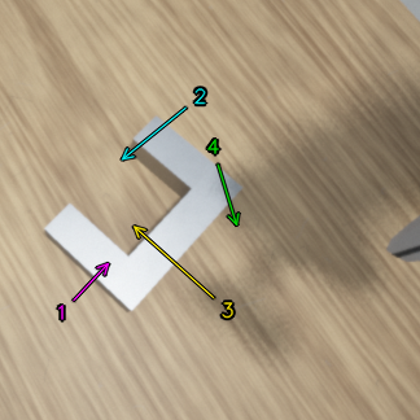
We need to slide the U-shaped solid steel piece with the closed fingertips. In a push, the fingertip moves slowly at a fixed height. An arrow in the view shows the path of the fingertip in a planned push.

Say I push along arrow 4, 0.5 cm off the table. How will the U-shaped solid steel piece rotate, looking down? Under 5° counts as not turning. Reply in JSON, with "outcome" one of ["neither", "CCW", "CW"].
{"outcome": "CW"}
